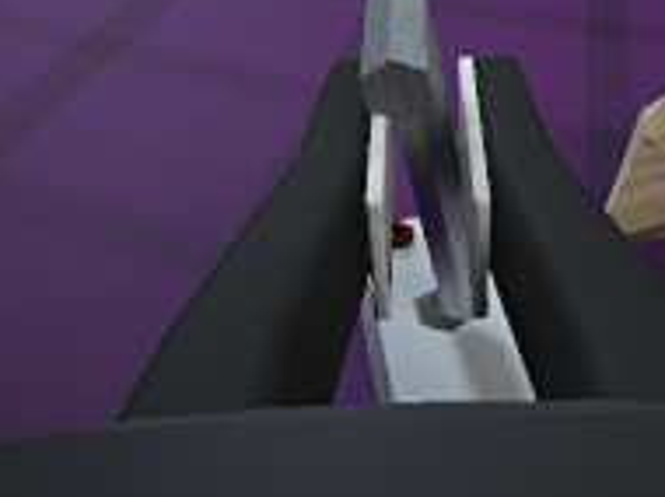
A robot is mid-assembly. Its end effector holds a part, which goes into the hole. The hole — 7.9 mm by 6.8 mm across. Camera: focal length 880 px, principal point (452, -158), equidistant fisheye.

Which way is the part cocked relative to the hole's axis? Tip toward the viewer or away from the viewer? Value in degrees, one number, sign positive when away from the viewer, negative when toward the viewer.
6

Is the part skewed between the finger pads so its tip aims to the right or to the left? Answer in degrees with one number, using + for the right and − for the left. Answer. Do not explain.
9

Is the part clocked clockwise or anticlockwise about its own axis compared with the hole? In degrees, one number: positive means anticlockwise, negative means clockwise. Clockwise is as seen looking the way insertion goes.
-9

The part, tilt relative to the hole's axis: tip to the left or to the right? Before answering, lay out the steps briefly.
Tip at (467, 304)
30 mm back along its center line: (428, 137)
If it were straight, that would be at (497, 125)
The difference has a component of 66.1 px to the left
At about 8.44 px/mm, that's 66.1 / 8.44 = 7.8 mm
Its top leans asin(7.8 / 30) = 15° that way, so its tip points to the right
Final answer: right

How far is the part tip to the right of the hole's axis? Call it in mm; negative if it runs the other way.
3.1

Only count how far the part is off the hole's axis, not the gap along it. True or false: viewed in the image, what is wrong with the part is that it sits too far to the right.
True
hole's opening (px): (444, 310)
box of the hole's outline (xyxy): [418, 293, 470, 328]
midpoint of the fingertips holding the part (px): (425, 114)
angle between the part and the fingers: 87°
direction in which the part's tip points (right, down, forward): [0.16, 0.94, 0.30]
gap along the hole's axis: 3.3 mm
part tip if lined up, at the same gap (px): (446, 294)
